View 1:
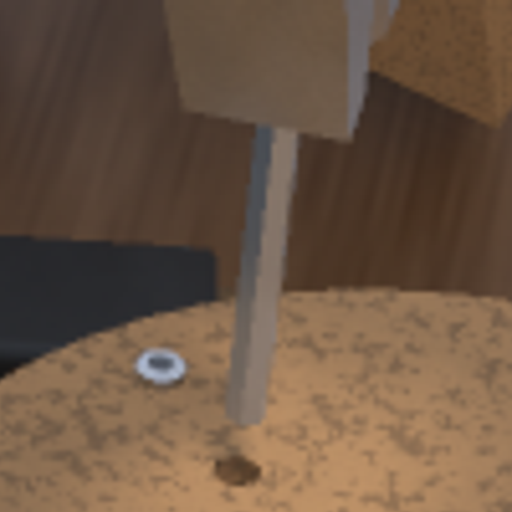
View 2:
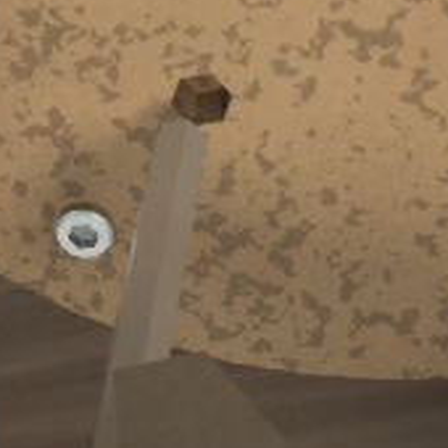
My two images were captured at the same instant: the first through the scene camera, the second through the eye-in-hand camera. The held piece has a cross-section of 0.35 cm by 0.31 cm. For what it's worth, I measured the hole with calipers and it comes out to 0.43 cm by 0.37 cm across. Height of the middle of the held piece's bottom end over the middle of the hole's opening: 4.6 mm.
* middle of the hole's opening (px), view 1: (236, 471)
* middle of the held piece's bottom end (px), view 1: (245, 416)
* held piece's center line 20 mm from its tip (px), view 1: (270, 198)
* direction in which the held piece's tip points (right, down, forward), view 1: [-0.07, 0.68, 0.73]
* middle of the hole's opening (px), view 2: (201, 100)
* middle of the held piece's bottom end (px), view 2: (180, 140)
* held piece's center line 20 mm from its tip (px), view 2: (142, 335)
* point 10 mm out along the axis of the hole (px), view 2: (186, 185)
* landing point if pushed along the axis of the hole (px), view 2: (187, 101)
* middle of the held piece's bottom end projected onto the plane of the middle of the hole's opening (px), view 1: (239, 464)
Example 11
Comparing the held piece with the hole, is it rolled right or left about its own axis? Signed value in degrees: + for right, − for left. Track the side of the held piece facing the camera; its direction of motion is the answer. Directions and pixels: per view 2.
0.2
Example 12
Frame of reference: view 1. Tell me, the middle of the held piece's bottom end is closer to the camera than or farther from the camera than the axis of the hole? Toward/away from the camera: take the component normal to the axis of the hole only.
farther
